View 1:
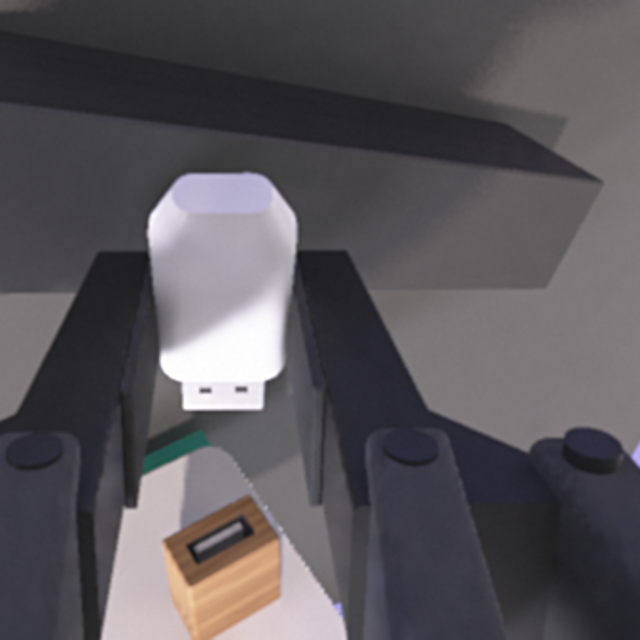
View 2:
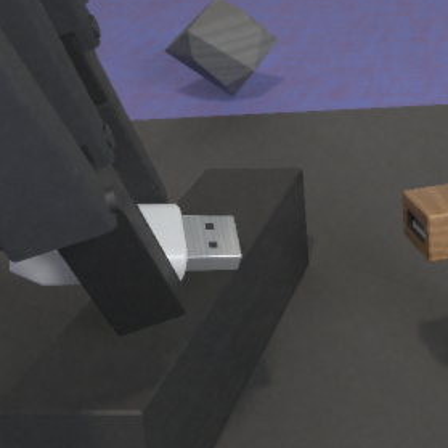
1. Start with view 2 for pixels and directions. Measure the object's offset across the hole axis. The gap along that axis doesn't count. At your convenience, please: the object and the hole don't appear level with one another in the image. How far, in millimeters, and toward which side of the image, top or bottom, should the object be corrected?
Toward the bottom, 3.1 mm
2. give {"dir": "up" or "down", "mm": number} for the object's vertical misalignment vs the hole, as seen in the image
{"dir": "up", "mm": 3.1}
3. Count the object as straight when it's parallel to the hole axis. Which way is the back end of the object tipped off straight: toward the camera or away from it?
The back end is tipped toward the camera.
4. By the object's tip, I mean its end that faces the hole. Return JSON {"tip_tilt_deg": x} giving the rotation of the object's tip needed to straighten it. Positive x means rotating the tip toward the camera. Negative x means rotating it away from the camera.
{"tip_tilt_deg": 6.3}
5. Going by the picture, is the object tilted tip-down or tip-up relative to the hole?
tip-down
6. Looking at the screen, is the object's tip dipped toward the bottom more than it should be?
Yes
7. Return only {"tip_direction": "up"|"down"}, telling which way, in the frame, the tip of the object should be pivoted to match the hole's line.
{"tip_direction": "up"}
